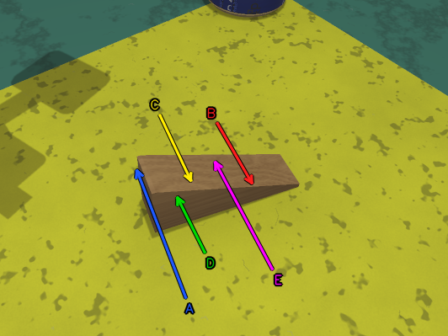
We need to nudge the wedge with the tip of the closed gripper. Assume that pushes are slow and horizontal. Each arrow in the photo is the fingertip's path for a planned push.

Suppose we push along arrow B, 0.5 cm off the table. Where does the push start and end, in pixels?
From (217, 123) to (251, 183)

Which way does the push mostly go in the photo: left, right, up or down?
down

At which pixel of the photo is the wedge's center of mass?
(202, 185)

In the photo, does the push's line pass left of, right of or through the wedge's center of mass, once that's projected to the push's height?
Right of it

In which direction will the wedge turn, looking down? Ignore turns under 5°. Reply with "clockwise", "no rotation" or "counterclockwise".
clockwise
